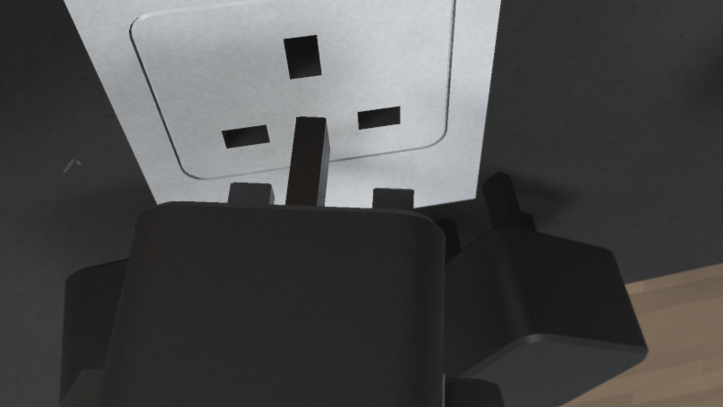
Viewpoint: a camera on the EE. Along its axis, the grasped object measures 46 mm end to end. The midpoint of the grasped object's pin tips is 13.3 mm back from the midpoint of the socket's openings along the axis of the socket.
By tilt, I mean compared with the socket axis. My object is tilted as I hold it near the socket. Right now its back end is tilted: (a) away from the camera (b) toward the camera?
a
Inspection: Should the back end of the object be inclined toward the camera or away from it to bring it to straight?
The back end should be inclined 4° toward the camera.
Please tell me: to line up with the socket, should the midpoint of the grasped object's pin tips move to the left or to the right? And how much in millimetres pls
Left, 0.1 mm
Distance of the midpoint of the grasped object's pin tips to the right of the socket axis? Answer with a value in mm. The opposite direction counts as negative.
0.1
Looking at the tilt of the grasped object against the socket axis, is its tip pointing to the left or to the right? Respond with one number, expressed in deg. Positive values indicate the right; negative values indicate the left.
13
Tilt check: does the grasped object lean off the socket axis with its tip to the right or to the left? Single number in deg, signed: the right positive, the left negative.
13
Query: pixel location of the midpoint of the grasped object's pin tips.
(318, 158)
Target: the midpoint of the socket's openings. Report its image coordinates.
(307, 90)
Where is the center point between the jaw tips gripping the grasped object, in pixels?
(295, 389)
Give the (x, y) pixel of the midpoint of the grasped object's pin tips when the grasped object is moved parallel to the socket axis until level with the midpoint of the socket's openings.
(308, 90)
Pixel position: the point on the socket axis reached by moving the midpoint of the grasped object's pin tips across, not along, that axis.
(318, 158)
